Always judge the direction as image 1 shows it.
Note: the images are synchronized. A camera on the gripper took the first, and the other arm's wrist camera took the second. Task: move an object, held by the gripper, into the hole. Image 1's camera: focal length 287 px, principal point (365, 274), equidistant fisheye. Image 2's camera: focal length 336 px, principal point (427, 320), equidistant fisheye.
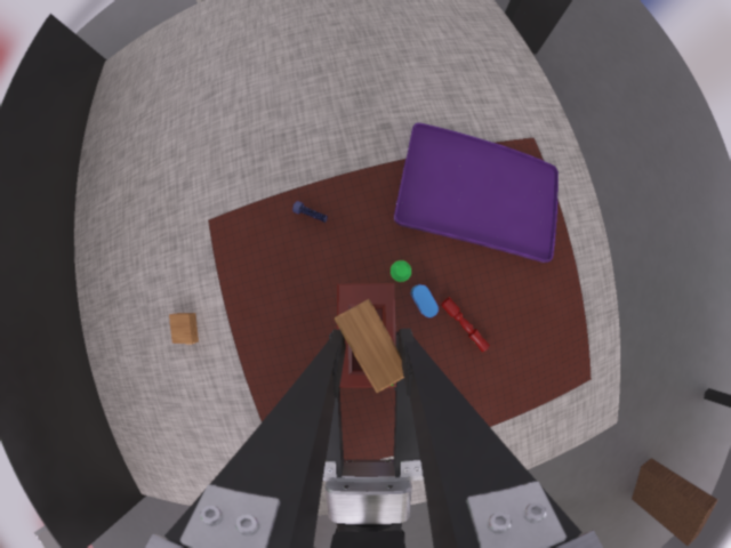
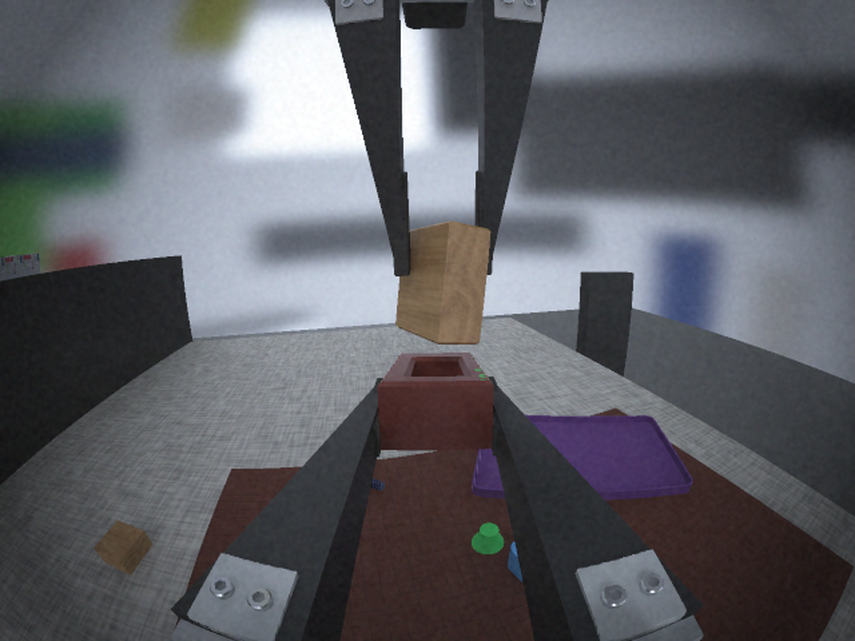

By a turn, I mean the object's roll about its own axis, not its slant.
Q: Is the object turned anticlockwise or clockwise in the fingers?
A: anticlockwise
